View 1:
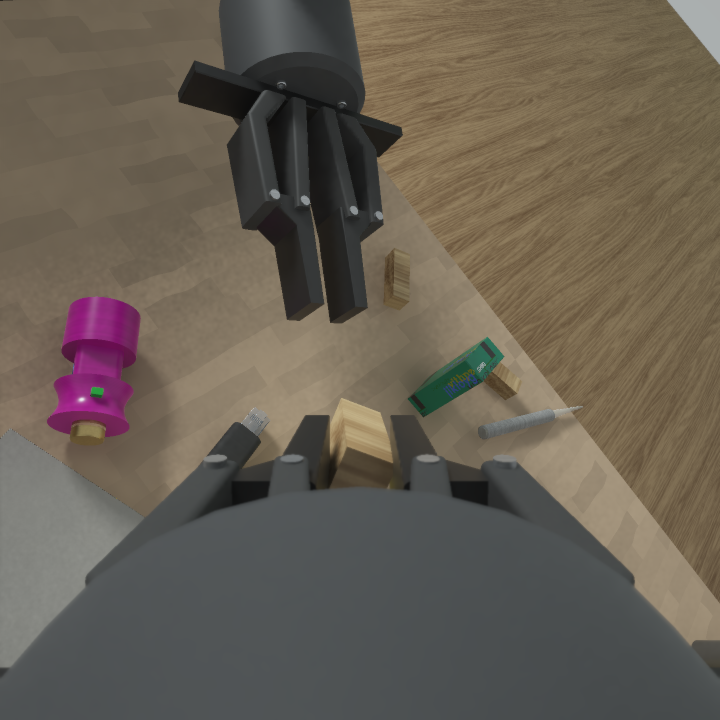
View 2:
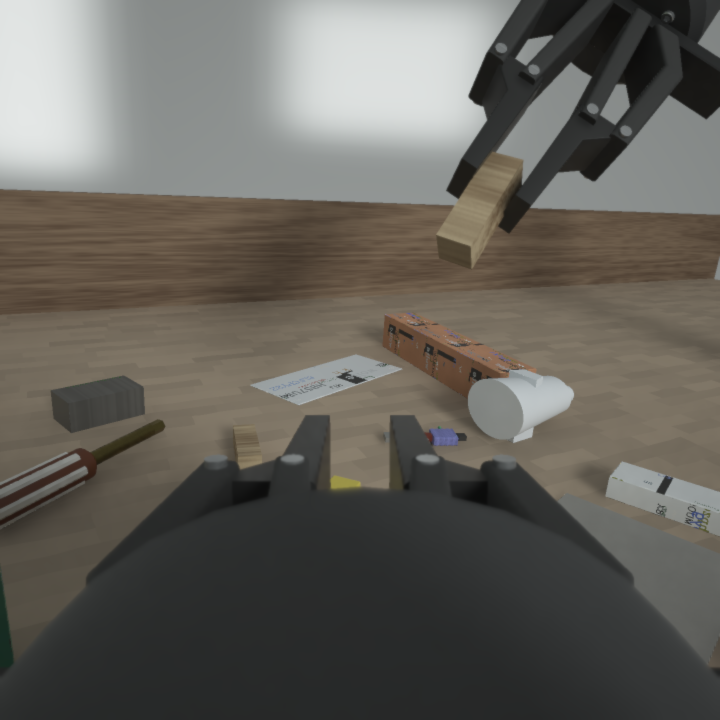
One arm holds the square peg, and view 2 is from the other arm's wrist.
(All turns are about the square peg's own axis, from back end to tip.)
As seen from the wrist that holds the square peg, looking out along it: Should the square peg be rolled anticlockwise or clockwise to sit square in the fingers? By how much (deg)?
Anticlockwise, 22°

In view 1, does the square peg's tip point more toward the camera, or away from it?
Away

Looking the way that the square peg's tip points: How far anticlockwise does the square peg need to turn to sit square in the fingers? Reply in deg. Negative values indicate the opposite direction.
22
